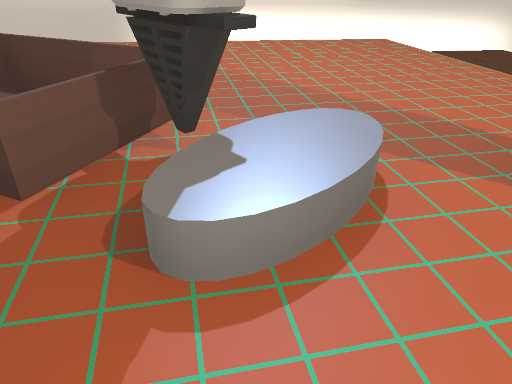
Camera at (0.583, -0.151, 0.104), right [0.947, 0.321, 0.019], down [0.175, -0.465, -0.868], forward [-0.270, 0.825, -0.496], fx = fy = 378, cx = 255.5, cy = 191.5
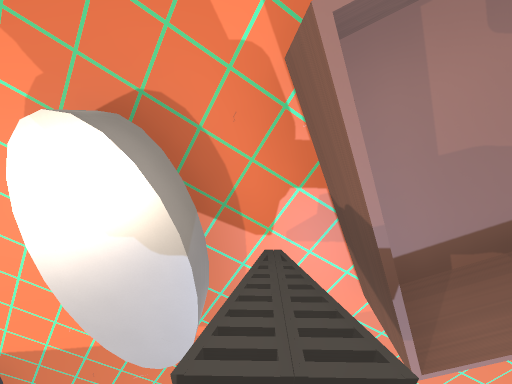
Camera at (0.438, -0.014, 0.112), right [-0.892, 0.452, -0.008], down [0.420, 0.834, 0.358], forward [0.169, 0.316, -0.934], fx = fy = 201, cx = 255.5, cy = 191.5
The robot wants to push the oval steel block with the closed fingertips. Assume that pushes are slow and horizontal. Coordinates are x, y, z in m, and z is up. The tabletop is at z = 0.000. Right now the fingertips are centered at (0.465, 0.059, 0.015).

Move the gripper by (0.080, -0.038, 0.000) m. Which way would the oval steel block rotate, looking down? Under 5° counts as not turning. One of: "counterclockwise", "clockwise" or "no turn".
no turn
